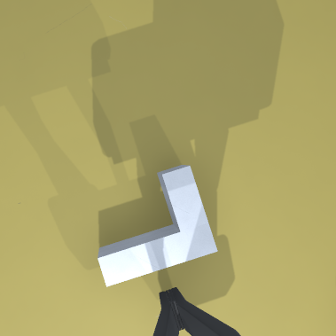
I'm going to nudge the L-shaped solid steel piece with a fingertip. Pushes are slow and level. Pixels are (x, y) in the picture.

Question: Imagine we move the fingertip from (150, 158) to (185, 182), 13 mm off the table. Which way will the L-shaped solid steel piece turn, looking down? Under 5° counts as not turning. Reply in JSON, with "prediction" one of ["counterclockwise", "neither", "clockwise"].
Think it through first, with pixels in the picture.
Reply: In the picture, it goes mostly right.
The center of mass is at (164, 231).
The push's line passes above the center of mass.
Pushing right, above the center of mass, turns it clockwise.
Answer: {"prediction": "clockwise"}
